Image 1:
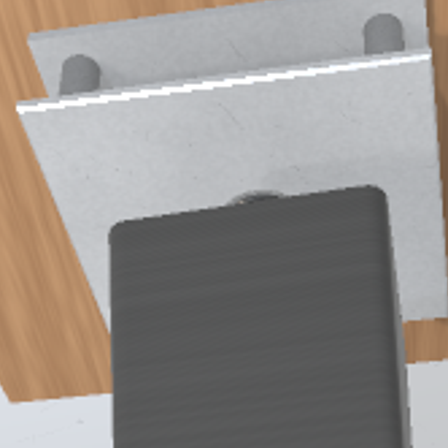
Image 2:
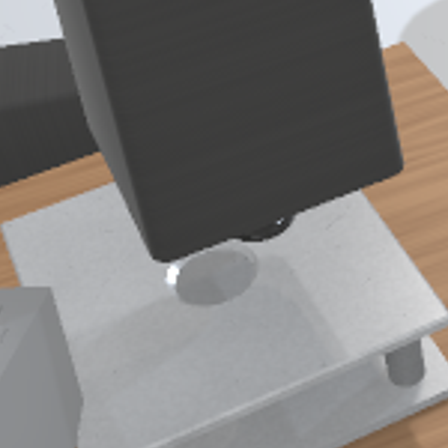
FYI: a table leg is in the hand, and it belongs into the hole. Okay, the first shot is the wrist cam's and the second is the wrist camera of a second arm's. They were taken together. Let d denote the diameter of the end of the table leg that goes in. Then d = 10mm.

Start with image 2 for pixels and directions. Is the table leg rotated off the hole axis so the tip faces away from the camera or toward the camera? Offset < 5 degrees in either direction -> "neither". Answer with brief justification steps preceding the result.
If it were straight, the table leg would be seen about 50° from end-on
It's seen about 47° from end-on
Its back end leans 50 - 47 = 3° toward the camera, so its tip points away from the camera
Answer: neither
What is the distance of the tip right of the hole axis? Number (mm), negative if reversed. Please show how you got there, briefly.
Tip at (258, 217), hole at (212, 272)
Gap along the axis ≈ 7.1 mm
Pushed straight in, it lands at (269, 256)
Its miss has a component of 58.8 px right
Scale that way ≈ 7.63 px/mm
Offset = 58.8 / 7.63 = 7.7 mm
Answer: 7.7
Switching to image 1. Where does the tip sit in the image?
(262, 221)
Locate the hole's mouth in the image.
(263, 224)
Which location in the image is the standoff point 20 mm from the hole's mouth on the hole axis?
(262, 340)
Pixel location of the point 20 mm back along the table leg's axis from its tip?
(268, 343)
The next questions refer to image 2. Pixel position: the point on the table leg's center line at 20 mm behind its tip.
(229, 96)
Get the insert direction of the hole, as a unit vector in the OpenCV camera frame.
[0.10, 0.74, 0.66]
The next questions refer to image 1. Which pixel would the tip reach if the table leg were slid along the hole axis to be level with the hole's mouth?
(263, 181)
